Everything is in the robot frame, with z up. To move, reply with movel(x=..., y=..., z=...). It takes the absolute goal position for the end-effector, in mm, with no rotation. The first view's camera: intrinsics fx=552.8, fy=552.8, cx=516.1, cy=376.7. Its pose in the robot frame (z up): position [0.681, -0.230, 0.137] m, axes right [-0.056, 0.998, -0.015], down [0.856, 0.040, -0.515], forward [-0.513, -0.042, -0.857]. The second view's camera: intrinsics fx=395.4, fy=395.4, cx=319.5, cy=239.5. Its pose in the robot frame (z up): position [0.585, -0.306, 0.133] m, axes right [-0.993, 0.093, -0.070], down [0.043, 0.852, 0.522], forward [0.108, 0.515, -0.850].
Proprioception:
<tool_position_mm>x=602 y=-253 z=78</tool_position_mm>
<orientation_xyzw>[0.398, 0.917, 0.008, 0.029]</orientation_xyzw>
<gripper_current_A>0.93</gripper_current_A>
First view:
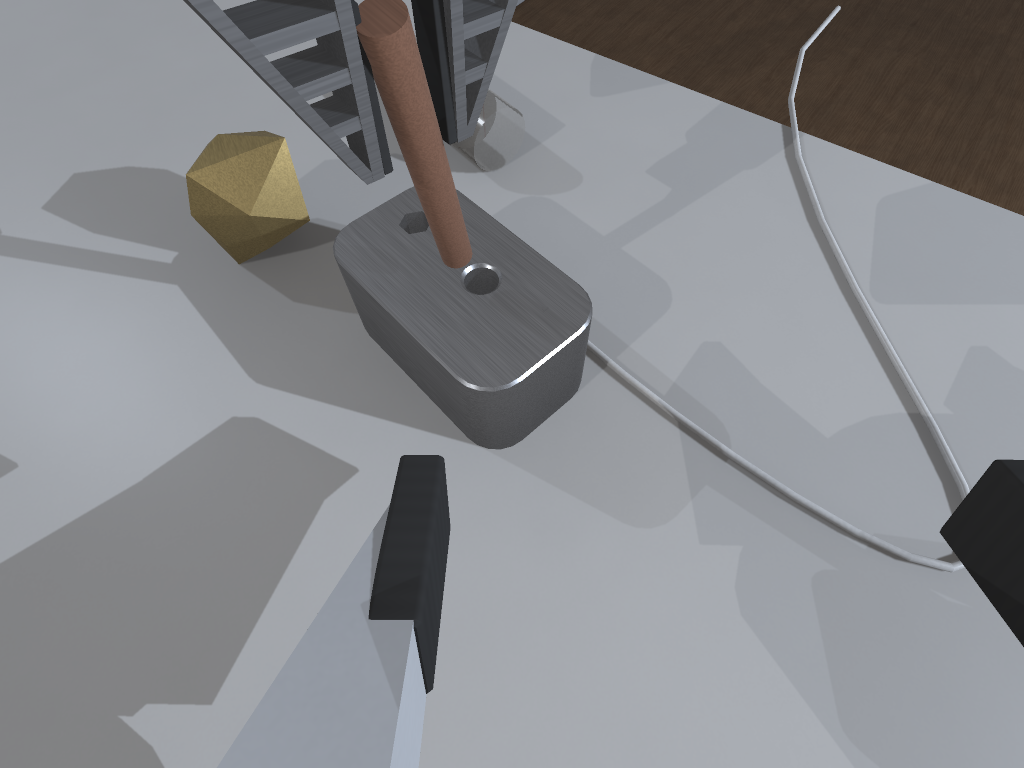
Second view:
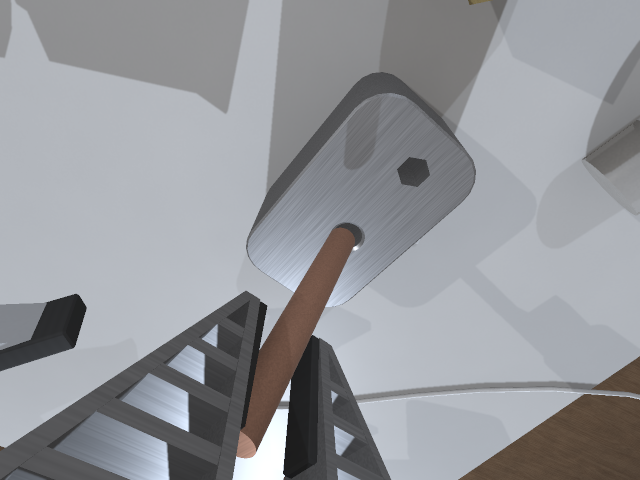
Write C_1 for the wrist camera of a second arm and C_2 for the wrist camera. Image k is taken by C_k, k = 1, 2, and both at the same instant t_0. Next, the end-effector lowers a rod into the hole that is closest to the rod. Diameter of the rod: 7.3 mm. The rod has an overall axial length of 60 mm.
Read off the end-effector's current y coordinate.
-253
